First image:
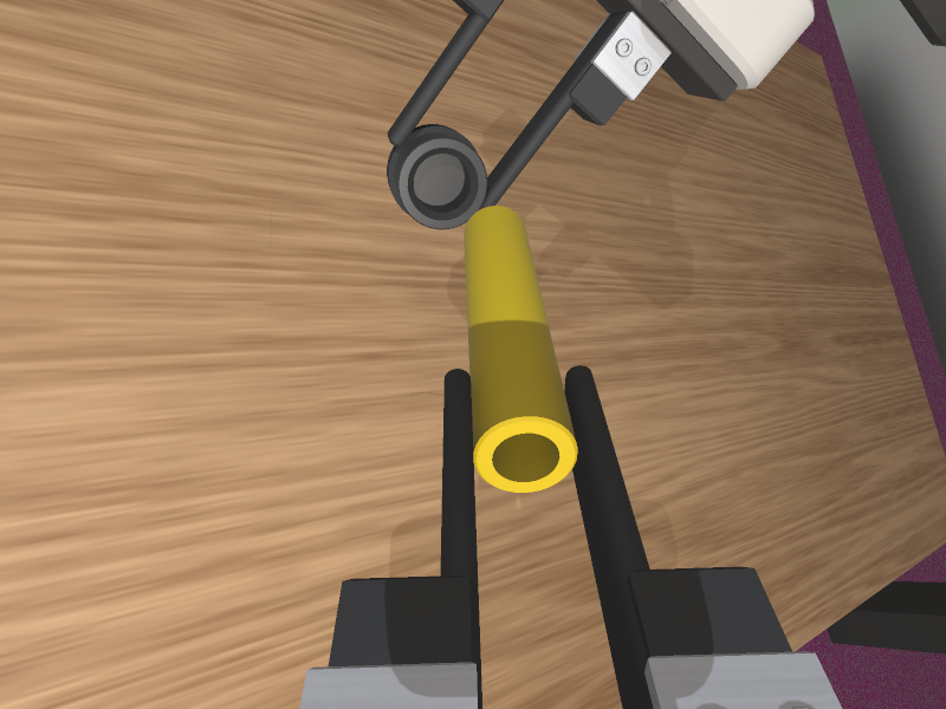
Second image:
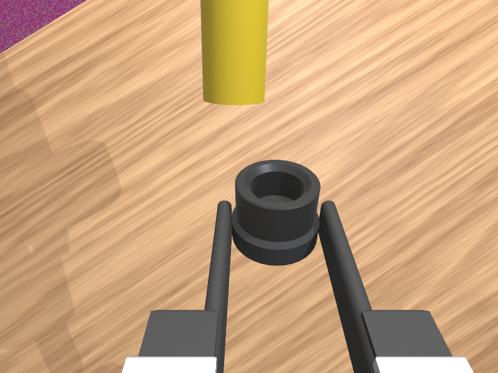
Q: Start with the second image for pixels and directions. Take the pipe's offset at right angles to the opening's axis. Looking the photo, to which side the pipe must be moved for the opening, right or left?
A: Right

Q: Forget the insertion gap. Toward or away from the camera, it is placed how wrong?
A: Too far away from the camera

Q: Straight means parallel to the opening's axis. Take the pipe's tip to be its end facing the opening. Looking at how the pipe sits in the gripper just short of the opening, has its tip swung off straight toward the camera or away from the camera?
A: Its tip has swung 13° toward the camera.

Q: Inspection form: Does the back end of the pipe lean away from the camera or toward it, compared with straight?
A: The back end leans 13° away from the camera.
